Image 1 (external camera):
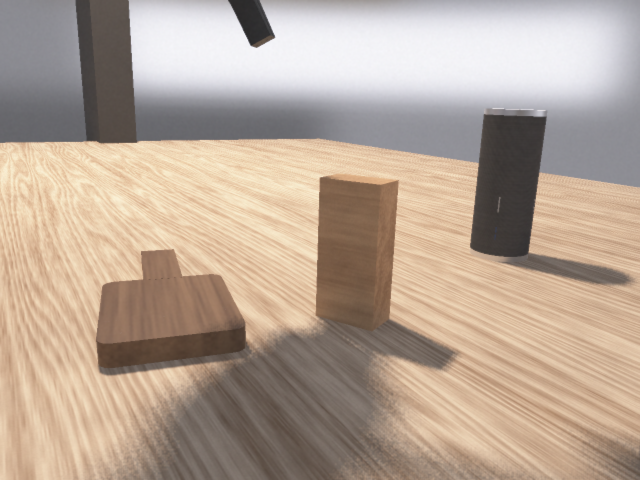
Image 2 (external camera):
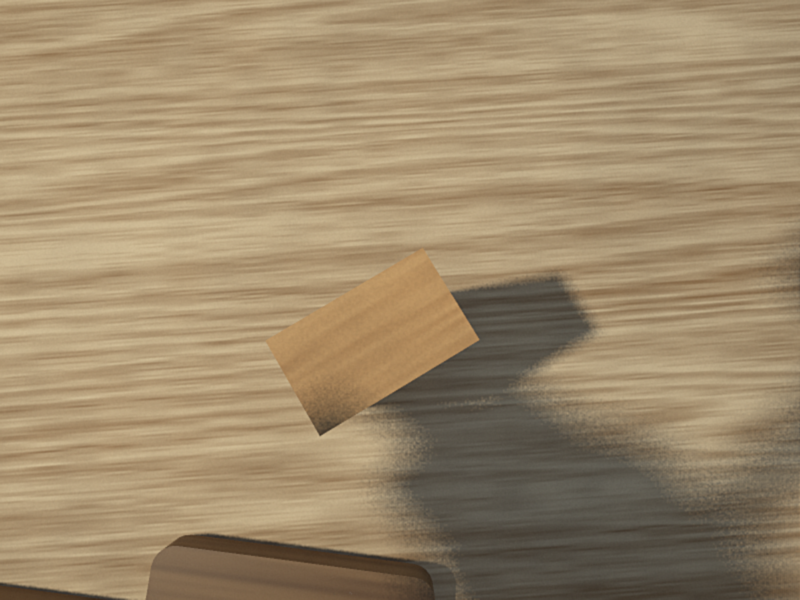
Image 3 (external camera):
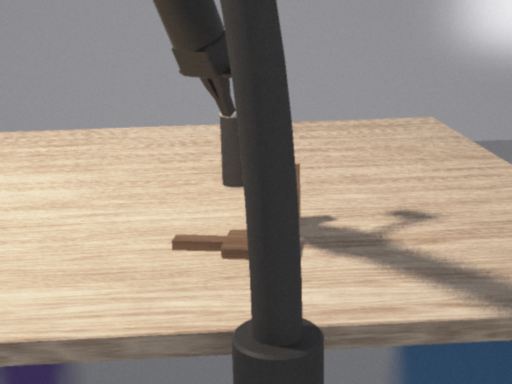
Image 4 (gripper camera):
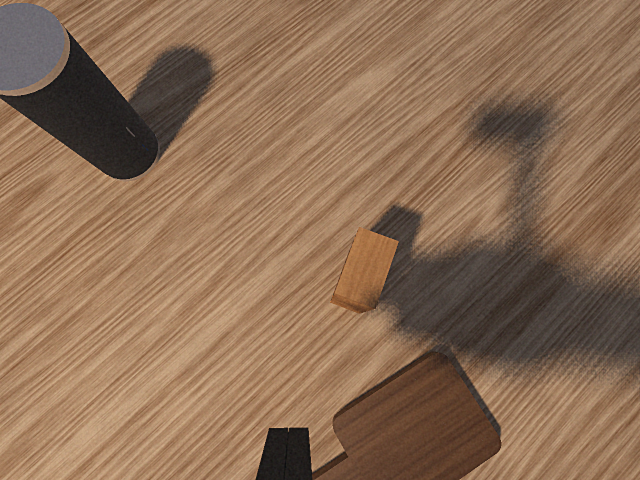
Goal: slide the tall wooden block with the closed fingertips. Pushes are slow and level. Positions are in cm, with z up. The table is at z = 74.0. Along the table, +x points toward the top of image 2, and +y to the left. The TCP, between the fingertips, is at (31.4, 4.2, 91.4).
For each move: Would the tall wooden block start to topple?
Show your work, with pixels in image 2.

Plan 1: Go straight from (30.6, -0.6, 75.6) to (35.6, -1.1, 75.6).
Center of mass: (379, 348)
Path: (301, 474) to (319, 328)
The push is 1.6 cm up, and the edge of the base is 2.4 cm past the center of mass.
Tipping takes table friction over about 1.5, and most tables have less.
Answer: No.
